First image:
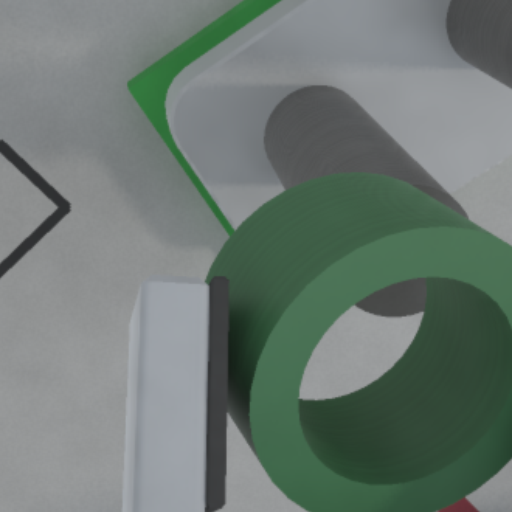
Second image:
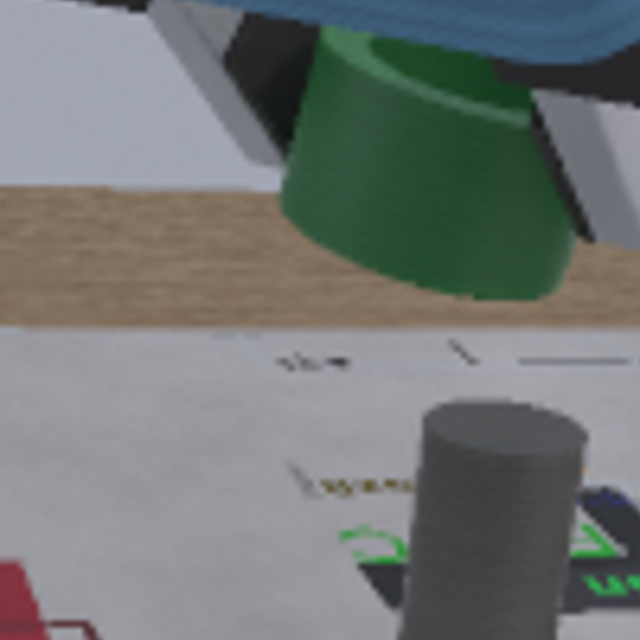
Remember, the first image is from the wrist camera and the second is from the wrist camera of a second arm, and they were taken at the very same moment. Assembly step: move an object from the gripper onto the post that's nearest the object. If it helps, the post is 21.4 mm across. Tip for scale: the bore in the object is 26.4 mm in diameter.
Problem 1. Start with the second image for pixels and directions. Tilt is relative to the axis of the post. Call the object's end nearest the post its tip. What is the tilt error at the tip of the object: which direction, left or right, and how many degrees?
Left, 11°

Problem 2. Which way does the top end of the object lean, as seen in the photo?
Right

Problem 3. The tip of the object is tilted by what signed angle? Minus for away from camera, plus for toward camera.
-4°

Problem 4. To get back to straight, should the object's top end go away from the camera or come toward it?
Away

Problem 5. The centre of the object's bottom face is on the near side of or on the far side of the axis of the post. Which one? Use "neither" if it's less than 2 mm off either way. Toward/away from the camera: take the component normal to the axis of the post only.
far side

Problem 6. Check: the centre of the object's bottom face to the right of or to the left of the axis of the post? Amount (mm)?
left, 13.7 mm

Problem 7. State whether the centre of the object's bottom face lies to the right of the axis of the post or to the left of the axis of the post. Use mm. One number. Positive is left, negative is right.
13.7

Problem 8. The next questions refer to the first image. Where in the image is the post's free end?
(402, 252)

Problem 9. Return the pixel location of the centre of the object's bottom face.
(333, 311)

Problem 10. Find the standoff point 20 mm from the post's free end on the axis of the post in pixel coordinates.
(443, 307)

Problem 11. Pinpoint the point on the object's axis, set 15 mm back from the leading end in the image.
(384, 361)

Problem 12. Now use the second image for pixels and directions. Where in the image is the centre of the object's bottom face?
(421, 238)

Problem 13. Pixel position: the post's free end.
(505, 426)

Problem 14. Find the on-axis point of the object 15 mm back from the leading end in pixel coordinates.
(456, 124)

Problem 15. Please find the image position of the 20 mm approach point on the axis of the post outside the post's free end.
(526, 273)

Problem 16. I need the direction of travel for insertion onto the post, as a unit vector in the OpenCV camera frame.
[-0.09, 0.89, 0.46]

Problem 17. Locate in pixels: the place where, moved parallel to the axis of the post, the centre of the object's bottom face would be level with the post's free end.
(403, 400)

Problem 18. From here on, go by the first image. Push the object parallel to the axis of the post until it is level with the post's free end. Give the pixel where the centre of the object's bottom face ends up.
(303, 252)
